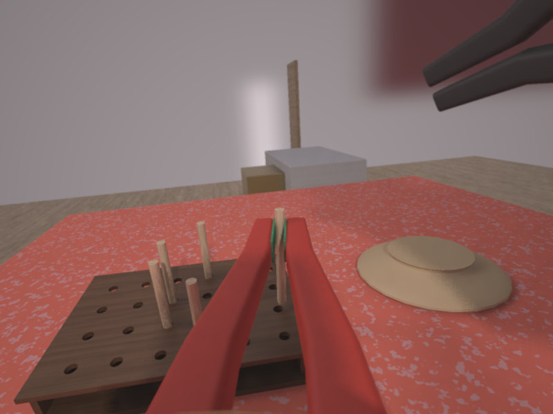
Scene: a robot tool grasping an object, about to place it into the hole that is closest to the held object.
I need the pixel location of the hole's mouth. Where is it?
[278, 308]
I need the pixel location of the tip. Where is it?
[281, 304]
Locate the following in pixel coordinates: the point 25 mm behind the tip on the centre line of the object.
[280, 264]
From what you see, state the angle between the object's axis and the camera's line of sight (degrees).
52
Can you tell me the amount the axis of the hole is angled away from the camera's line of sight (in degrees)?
49
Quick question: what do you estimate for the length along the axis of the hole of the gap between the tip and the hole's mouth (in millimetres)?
2.4
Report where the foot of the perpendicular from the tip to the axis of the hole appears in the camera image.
[278, 305]
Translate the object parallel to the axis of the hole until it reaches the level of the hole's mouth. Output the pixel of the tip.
[282, 307]
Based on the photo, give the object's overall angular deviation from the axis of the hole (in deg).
3
